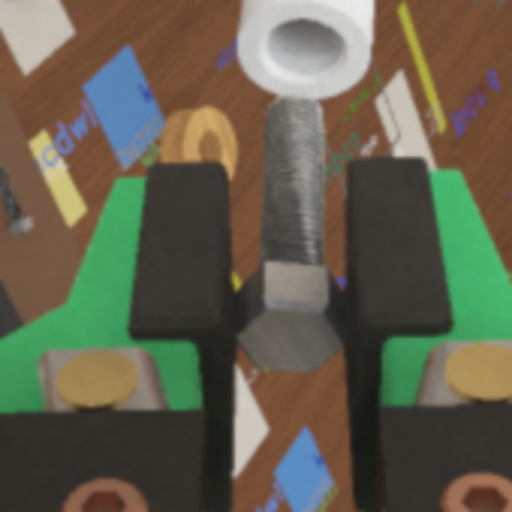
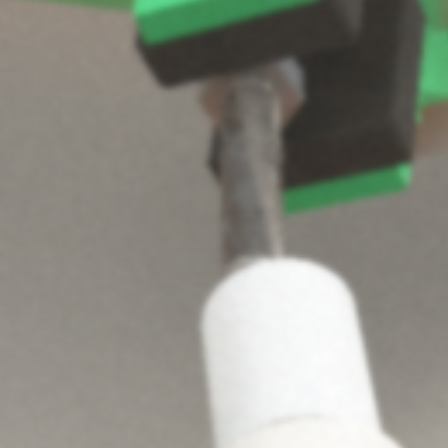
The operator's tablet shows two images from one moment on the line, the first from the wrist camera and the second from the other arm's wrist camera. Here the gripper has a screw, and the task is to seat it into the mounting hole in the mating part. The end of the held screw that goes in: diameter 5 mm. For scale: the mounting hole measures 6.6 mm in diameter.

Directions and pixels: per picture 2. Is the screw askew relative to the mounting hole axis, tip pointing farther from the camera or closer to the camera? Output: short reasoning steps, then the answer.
Tip at x=253, y=282
20 mm back along its center line: x=249, y=108
If it were straight, that would be at x=230, y=129
The difference has a component of 19.5 px closer to the camera
At about 10.3 px/mm, that's 19.5 / 10.3 = 1.9 mm
Its tail end leans asin(1.9 / 20) = 5° that way, so its tip points farther from the camera
Final answer: farther

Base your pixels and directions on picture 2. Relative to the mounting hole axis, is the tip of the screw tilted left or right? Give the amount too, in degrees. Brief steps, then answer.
Tip at x=253, y=282
20 mm back along its center line: x=249, y=108
If it were straight, that would be at x=230, y=129
The difference has a component of 22.5 px right
At about 11.75 px/mm, that's 22.5 / 11.75 = 1.9 mm
Its tail end leans asin(1.9 / 20) = 5° that way, so its tip points left
Final answer: 5 deg left
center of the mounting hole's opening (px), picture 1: x=303, y=52
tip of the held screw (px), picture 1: x=294, y=115
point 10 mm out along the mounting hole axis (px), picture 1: x=294, y=140
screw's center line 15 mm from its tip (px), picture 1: x=291, y=242
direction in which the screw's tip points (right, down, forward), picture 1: [0.04, -0.78, 0.63]
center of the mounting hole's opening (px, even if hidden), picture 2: x=278, y=321
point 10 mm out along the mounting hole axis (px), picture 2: x=264, y=237
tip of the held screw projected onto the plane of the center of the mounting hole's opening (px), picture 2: x=260, y=333
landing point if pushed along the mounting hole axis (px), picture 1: x=299, y=65

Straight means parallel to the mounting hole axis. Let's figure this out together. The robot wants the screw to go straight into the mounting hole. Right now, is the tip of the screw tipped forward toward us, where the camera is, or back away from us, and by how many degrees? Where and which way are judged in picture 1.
Back away from us, 7 degrees.

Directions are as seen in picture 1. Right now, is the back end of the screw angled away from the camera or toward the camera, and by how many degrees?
Toward the camera, 7 degrees
